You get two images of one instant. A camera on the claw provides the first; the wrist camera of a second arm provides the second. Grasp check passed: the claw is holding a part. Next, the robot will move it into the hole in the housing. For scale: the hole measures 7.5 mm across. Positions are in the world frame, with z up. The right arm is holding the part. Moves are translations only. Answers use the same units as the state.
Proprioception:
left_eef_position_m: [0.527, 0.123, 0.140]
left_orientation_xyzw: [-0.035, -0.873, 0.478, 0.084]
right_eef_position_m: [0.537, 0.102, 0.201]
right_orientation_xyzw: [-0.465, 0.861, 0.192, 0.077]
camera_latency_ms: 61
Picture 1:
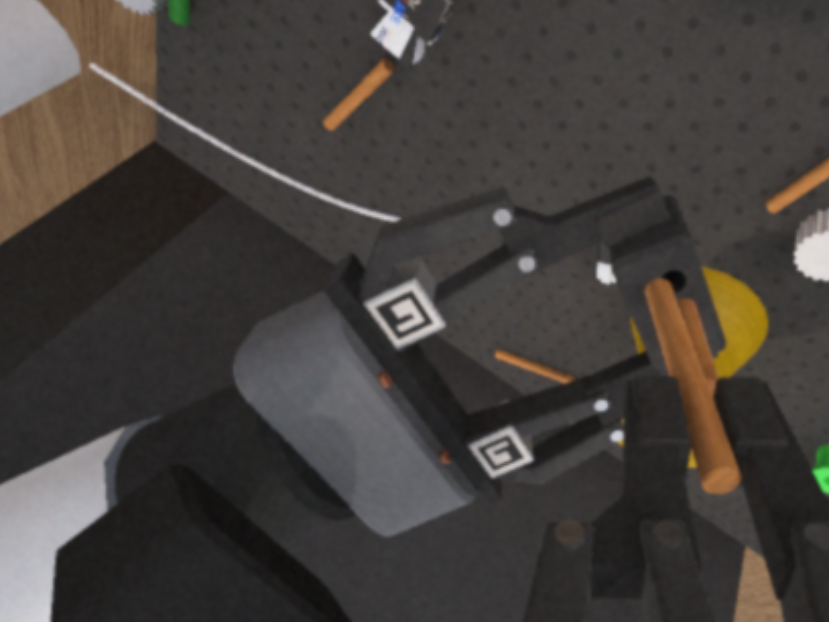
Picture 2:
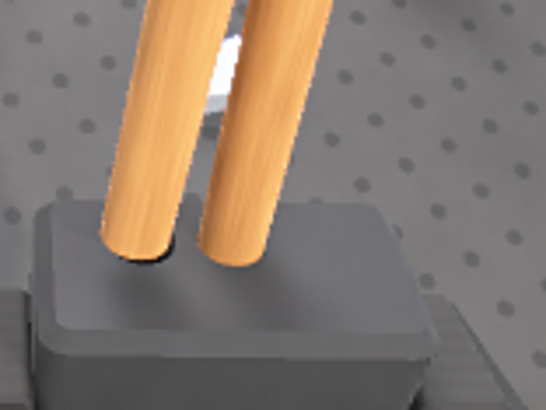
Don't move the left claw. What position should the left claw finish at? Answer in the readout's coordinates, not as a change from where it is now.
[0.527, 0.123, 0.140]
